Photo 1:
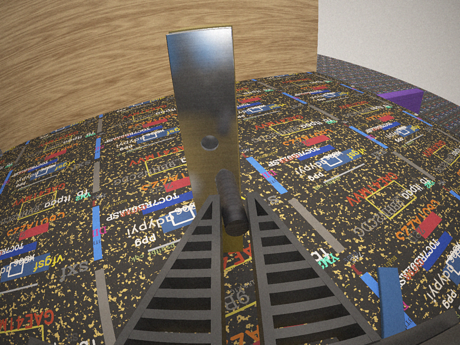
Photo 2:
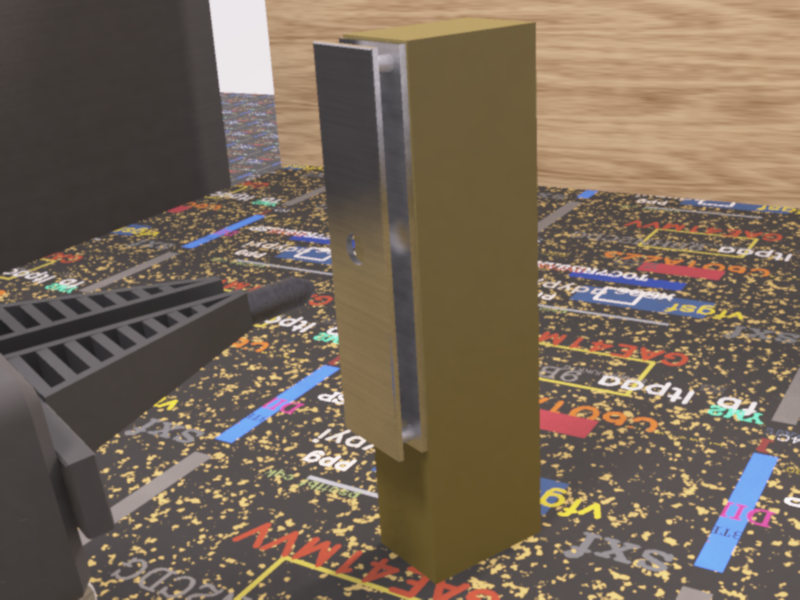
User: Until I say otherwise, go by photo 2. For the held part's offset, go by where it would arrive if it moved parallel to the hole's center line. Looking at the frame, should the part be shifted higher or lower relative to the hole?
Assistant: Higher

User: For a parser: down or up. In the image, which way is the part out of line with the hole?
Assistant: down

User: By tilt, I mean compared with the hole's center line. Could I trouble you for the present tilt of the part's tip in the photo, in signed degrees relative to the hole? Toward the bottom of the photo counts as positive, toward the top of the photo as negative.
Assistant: -3°

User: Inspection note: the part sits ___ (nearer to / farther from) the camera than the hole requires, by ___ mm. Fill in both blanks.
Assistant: Nearer to, 4.5 mm

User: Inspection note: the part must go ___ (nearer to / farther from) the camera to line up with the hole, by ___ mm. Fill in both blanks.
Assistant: Farther from, 4.5 mm

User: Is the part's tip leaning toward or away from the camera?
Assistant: It's leaning away from the camera.

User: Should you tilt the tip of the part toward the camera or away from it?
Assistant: toward
